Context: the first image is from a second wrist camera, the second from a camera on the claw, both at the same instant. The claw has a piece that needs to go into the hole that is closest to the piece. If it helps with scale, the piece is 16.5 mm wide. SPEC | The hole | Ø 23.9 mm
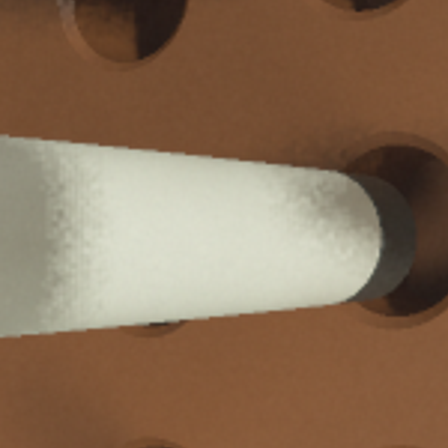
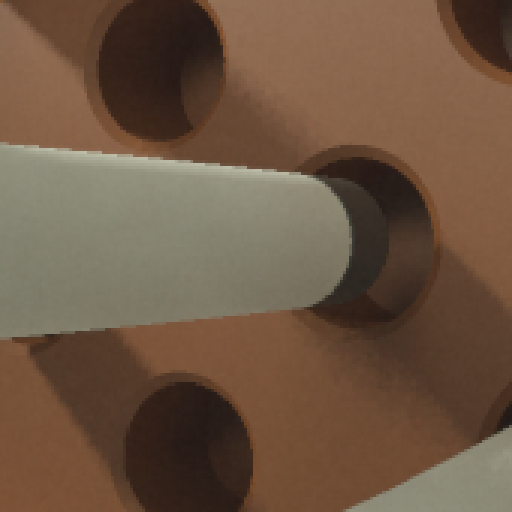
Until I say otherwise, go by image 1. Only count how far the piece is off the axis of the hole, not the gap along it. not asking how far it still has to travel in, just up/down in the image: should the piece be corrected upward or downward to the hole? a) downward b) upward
b

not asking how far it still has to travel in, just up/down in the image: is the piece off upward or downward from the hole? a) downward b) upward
a
